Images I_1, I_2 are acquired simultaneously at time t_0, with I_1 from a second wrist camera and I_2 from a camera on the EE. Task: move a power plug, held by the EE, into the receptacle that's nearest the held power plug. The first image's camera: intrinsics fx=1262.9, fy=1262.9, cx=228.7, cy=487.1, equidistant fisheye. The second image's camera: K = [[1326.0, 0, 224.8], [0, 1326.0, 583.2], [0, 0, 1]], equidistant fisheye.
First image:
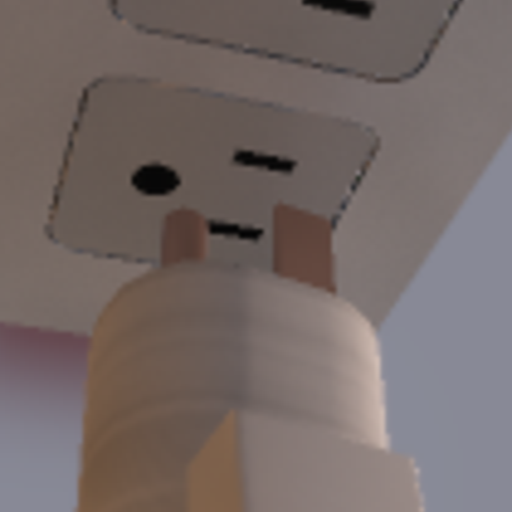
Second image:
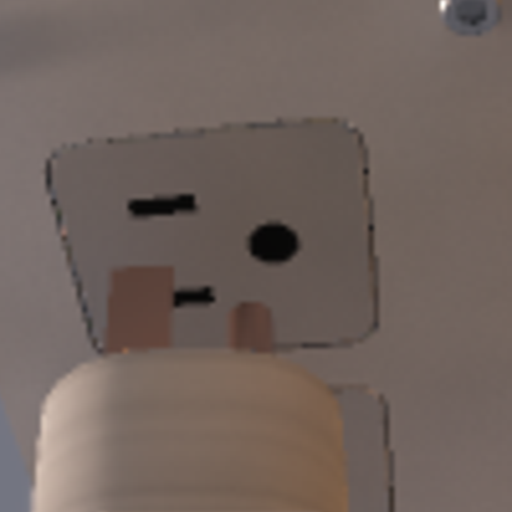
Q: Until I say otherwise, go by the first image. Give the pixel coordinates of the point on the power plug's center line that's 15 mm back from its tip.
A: (234,340)

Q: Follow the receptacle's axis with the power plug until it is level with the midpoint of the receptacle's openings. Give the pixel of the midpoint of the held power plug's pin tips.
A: (233,181)

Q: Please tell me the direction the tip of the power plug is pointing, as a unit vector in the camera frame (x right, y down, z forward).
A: [0.00, -0.84, 0.55]

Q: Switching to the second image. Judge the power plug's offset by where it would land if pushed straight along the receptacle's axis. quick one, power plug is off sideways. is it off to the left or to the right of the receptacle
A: to the left

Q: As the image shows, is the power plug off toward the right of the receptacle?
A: No

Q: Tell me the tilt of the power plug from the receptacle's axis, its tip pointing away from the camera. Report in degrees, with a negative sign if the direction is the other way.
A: -5

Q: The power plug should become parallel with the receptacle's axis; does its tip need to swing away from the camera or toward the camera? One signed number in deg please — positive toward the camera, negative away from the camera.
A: -5

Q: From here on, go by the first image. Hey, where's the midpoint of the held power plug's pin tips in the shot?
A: (233,236)

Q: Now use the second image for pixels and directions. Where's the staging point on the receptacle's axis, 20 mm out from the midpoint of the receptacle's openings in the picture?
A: (211,373)

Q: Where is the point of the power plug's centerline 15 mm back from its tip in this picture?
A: (192,423)

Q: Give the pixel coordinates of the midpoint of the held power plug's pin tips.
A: (193,314)

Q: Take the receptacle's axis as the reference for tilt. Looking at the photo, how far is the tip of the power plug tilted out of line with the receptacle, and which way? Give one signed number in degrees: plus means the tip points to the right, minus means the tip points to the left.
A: -2°

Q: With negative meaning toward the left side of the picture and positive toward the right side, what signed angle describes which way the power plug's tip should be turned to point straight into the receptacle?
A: +2°

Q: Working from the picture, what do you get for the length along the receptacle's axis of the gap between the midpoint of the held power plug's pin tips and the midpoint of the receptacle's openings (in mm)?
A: 8.1

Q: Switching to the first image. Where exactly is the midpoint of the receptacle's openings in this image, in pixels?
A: (205,189)

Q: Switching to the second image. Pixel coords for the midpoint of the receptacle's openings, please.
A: (219,248)

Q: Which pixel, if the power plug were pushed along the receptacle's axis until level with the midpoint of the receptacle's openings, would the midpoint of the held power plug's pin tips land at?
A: (197,266)

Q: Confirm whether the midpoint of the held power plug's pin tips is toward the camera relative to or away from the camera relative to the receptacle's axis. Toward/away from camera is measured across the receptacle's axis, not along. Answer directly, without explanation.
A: Away

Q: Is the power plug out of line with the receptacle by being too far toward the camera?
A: No

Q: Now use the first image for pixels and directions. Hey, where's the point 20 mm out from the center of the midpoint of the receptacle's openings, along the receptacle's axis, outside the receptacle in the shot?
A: (203,331)

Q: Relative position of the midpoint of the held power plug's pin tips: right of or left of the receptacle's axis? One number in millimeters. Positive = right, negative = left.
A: +3.2

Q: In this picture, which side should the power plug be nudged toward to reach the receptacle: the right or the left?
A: It should be nudged toward the left.

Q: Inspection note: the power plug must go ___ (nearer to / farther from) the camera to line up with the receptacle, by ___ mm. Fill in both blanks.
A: Farther from, 1.4 mm

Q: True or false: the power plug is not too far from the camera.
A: True
